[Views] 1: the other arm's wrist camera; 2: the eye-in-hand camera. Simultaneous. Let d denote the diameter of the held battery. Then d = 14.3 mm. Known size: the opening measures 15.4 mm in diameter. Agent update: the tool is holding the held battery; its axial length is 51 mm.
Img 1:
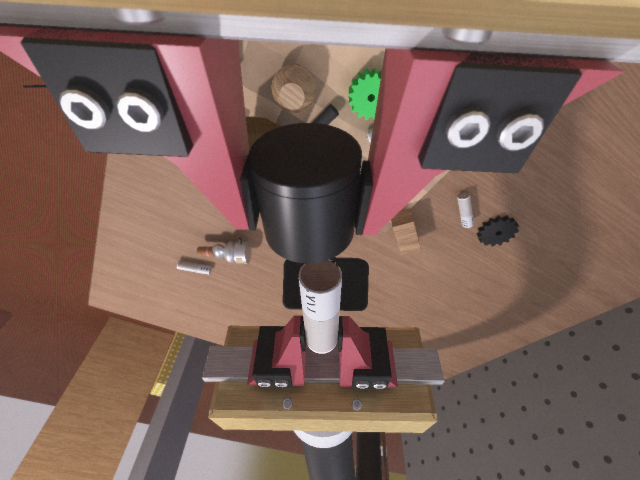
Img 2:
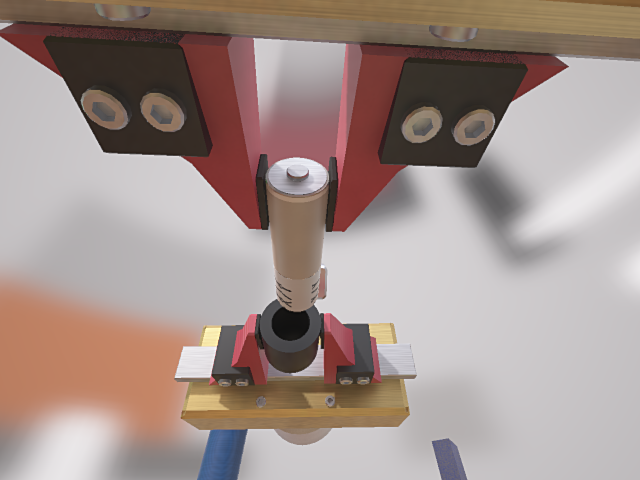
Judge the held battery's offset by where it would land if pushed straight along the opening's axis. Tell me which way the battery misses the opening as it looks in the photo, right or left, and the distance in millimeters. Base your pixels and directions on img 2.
Right, 2.6 millimeters
